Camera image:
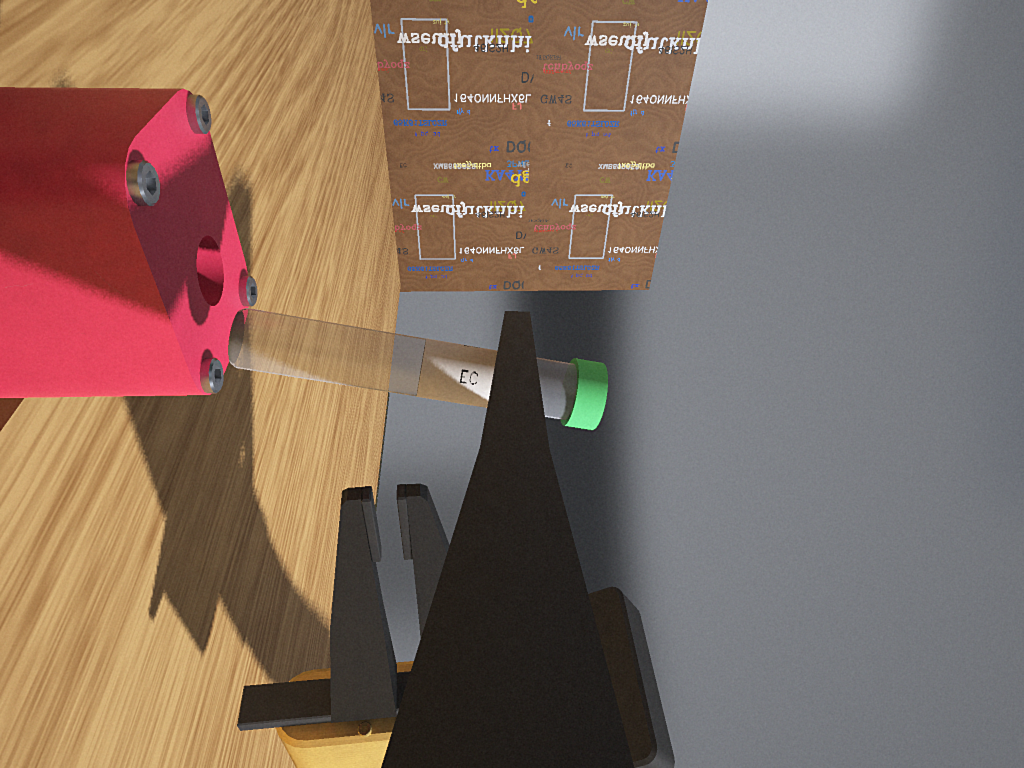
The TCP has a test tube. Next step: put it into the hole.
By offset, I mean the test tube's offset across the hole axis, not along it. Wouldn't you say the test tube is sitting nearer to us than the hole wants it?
Yes

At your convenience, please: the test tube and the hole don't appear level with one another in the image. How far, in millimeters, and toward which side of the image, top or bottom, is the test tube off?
Toward the bottom, 12.4 mm

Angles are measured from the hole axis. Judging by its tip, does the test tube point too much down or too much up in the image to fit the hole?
up

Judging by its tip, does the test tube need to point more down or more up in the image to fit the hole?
down

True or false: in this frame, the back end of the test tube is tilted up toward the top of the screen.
False

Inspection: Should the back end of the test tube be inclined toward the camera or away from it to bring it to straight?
The back end should be inclined 4° toward the camera.
